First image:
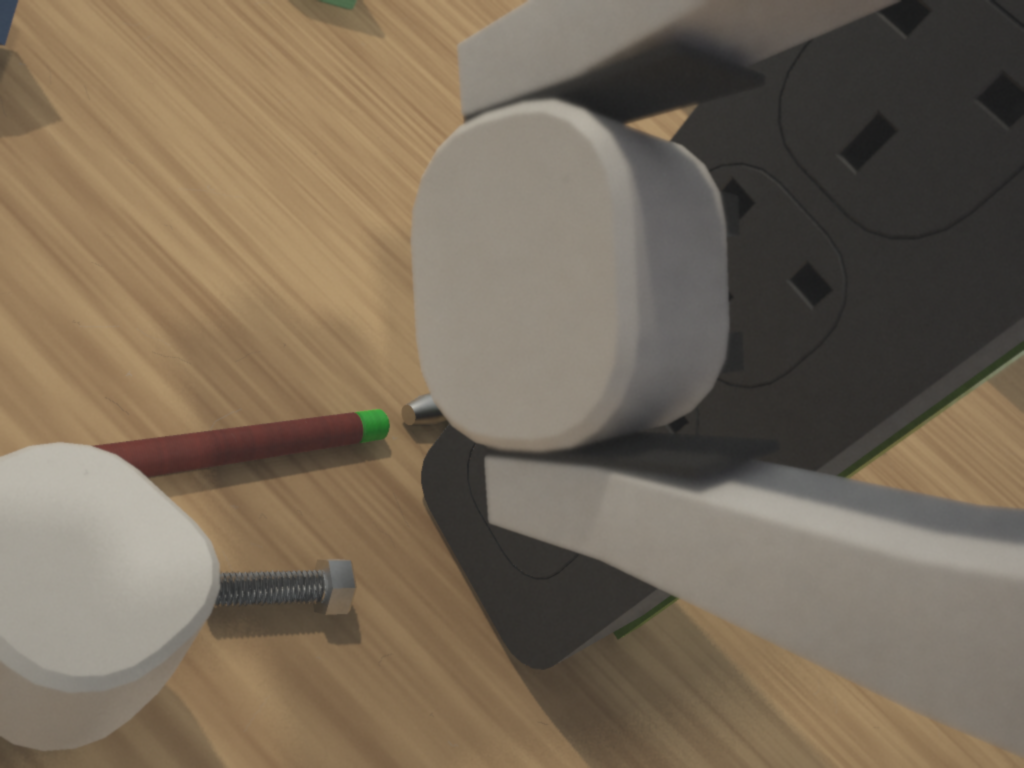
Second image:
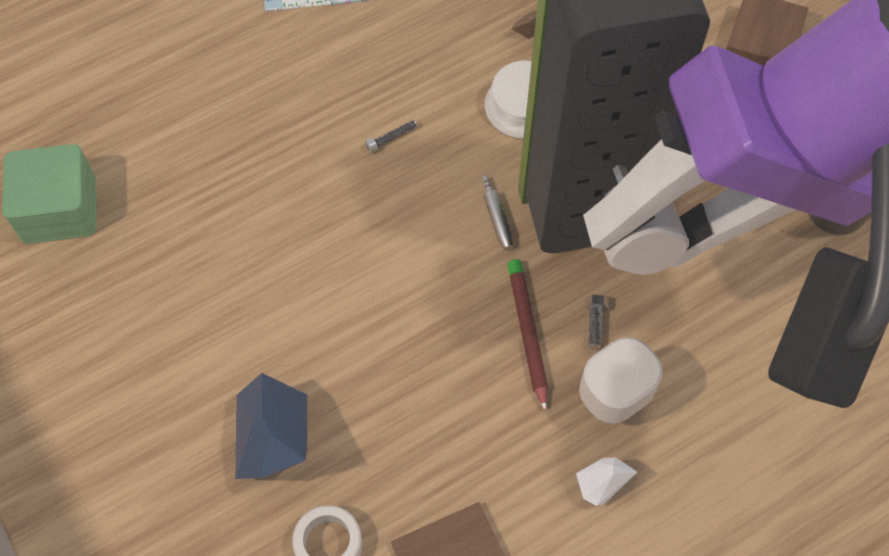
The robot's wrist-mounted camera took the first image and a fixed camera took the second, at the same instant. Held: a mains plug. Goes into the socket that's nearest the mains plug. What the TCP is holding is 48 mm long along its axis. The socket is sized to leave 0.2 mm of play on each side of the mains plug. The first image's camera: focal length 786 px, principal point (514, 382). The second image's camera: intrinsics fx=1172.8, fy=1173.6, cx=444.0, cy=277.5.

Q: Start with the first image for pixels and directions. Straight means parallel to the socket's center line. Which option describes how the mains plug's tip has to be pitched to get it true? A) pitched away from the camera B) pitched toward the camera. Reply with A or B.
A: B

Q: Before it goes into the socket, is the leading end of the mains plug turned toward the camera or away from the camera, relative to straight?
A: away

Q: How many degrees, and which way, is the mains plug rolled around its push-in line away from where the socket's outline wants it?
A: 38.6° clockwise.

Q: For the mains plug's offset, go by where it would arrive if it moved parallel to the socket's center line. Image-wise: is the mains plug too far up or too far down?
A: Too far down

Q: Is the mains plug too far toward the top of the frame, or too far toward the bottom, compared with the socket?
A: Too far toward the bottom

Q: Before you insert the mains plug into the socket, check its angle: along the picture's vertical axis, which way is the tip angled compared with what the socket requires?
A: Down
